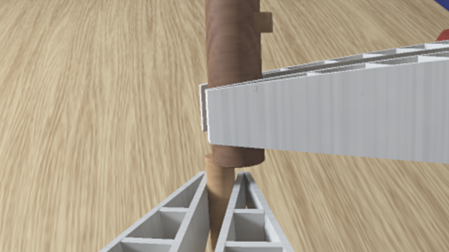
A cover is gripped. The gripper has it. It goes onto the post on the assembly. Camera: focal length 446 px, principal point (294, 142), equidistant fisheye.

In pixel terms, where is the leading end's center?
(239, 161)

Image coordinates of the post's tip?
(219, 155)

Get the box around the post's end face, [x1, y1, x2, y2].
[205, 151, 234, 159]

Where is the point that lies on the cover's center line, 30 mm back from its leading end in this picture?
(233, 40)

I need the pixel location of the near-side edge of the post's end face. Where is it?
(219, 159)

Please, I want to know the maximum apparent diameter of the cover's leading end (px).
52 px

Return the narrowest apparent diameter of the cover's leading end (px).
13 px

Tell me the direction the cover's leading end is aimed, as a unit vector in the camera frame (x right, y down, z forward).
[0.03, 0.98, 0.21]

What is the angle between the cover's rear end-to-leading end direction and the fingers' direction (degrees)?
90.0 degrees

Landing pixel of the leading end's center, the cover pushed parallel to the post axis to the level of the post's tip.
(239, 166)

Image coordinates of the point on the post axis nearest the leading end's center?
(219, 150)

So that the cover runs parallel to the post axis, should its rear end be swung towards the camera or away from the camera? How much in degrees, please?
Towards, 1.7 degrees

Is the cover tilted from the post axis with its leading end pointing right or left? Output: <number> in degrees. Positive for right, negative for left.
1.3

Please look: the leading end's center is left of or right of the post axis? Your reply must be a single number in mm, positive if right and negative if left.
5

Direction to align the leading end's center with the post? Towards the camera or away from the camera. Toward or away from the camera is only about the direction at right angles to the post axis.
Away

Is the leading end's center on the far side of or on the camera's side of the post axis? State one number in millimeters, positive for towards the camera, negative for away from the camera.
12
